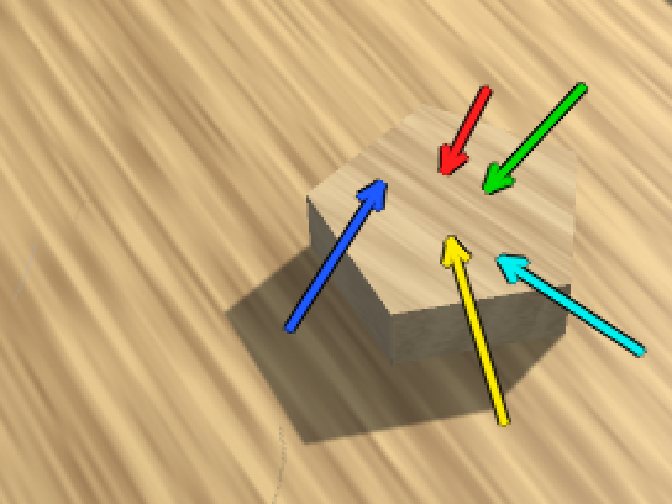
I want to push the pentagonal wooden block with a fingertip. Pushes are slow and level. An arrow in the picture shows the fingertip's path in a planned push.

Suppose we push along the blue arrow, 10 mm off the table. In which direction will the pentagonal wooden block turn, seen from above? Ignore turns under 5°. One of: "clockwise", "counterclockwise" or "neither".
clockwise

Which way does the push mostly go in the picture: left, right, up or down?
up

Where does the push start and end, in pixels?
From (289, 328) to (380, 185)
